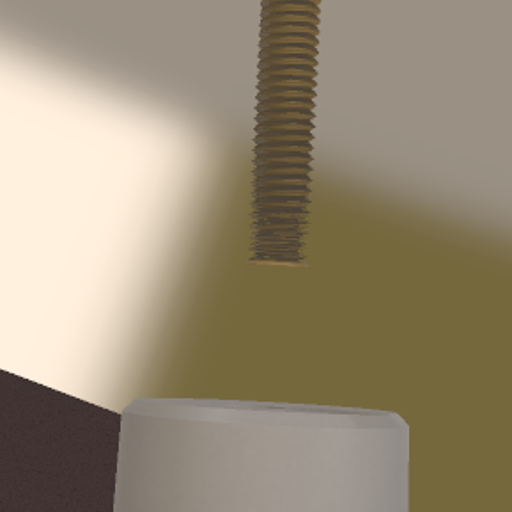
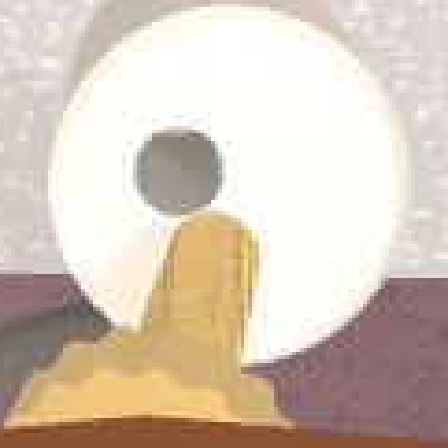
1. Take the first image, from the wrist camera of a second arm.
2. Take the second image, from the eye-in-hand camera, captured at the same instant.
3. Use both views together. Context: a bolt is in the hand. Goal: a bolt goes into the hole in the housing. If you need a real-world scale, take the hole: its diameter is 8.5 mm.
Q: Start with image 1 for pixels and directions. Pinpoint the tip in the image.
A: [277, 266]
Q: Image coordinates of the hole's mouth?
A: [250, 406]
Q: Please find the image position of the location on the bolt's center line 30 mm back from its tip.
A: [289, 30]
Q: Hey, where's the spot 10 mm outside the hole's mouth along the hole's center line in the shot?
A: [254, 319]
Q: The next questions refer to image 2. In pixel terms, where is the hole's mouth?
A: [179, 171]
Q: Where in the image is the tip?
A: [214, 255]
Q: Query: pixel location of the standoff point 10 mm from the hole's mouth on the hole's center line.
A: [181, 203]
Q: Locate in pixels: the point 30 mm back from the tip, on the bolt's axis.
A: [172, 404]
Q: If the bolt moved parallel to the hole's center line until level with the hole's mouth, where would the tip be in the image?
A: [206, 196]
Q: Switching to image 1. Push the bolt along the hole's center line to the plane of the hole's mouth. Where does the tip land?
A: [270, 406]
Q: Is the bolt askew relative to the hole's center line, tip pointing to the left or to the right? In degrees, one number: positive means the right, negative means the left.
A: 0
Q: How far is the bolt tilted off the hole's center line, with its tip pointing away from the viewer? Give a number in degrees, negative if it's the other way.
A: +8
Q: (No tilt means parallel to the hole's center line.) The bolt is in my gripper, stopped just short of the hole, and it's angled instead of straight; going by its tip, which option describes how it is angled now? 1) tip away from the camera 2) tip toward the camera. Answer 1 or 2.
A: 1
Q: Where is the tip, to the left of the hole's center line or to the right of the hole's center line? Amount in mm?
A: right, 2.4 mm
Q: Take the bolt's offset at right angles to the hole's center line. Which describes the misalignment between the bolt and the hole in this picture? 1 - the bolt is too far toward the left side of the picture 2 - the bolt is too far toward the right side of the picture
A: 2
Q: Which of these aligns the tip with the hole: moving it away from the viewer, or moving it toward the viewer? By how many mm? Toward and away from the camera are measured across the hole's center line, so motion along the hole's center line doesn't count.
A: toward, 2.6 mm
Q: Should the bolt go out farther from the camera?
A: No
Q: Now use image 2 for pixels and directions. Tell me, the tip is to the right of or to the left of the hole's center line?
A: right
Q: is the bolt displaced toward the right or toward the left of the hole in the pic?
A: toward the right
